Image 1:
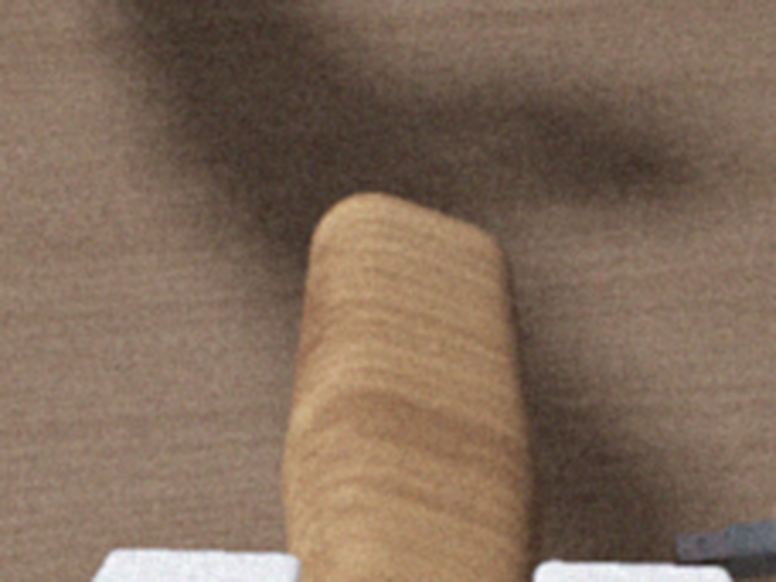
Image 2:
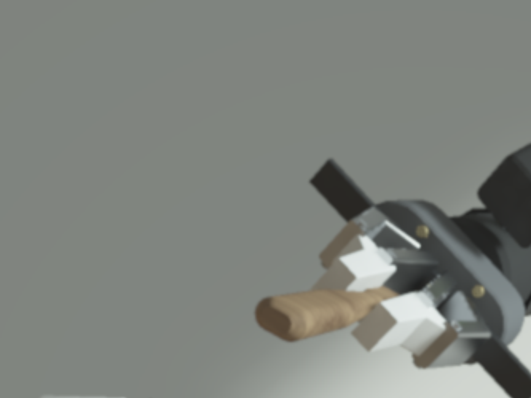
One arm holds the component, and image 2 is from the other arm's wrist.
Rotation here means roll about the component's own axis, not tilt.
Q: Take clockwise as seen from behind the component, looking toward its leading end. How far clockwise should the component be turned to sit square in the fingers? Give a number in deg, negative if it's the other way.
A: -19
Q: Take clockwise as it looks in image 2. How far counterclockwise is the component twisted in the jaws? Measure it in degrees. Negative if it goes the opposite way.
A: 19
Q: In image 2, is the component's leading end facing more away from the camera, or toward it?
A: toward
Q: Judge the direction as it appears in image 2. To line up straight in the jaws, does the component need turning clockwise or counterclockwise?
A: clockwise
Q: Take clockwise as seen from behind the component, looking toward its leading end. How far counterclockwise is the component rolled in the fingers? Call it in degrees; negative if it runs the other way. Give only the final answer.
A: -19
